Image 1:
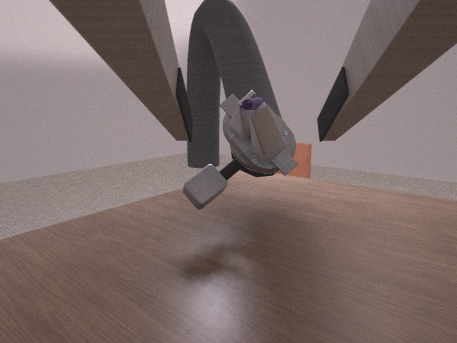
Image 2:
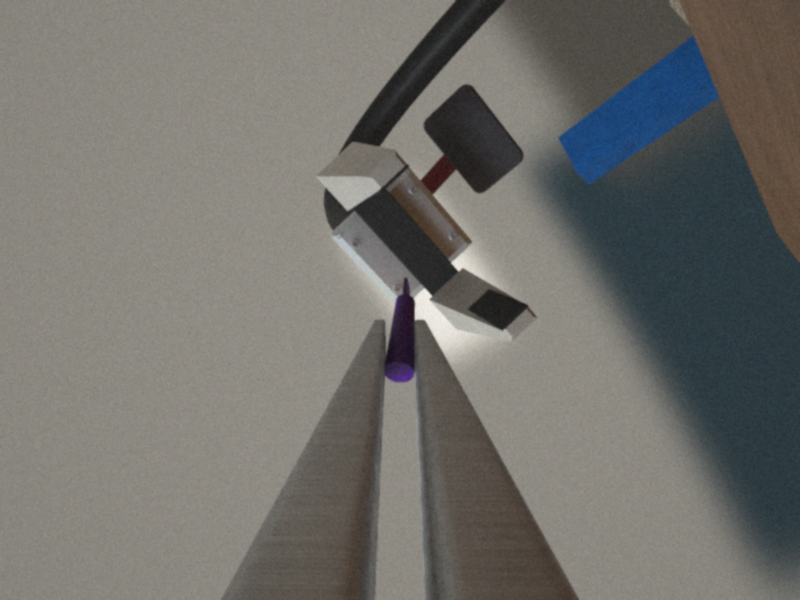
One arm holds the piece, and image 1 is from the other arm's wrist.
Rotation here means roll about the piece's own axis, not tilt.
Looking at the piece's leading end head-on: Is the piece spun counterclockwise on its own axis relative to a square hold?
no
